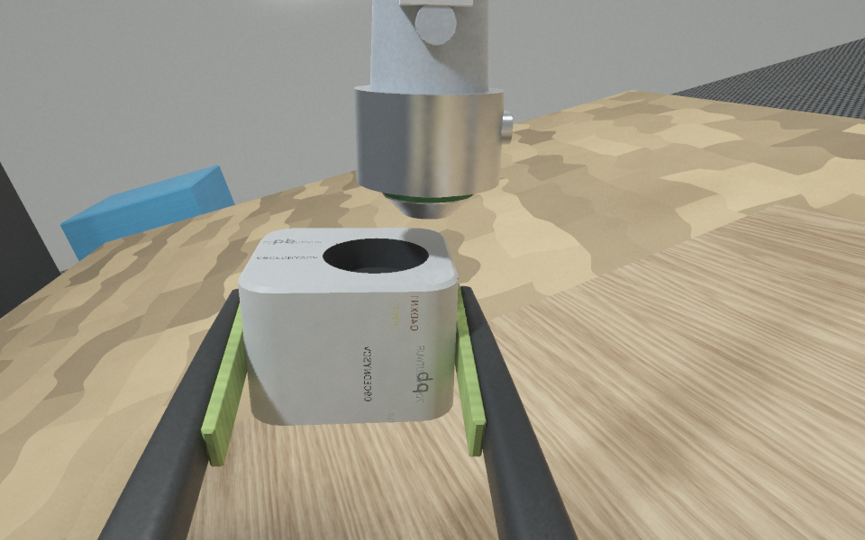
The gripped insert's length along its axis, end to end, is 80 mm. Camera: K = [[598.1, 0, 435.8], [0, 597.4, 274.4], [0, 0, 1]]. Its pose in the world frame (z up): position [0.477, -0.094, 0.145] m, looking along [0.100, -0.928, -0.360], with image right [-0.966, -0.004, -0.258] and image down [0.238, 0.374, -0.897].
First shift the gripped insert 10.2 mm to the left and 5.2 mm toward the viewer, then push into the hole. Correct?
Yes. It's already straight, so go ahead.
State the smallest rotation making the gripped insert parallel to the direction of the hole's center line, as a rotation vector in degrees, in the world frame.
[0, 0, 0]
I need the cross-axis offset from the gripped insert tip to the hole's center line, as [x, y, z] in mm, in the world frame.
[9.5, 5.7, 2.9]
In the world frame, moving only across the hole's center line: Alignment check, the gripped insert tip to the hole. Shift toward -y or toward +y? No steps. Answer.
+y
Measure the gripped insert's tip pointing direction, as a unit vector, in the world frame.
[0.28, 0.01, -0.96]
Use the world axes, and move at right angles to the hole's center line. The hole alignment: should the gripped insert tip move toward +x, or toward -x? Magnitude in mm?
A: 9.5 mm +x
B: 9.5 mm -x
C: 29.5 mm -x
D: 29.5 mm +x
A
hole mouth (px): x=376, y=254
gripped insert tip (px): x=427, y=212
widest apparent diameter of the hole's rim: 106 px
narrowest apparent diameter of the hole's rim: 35 px
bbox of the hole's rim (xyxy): [322, 238, 428, 273]
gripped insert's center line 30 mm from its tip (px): x=430, y=54
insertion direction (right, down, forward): [-0.03, 0.93, 0.36]
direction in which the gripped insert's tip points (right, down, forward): [-0.02, 0.93, 0.36]
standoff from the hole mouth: 7.2 mm
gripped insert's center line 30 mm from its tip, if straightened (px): x=431, y=54
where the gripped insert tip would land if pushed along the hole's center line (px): x=427, y=246
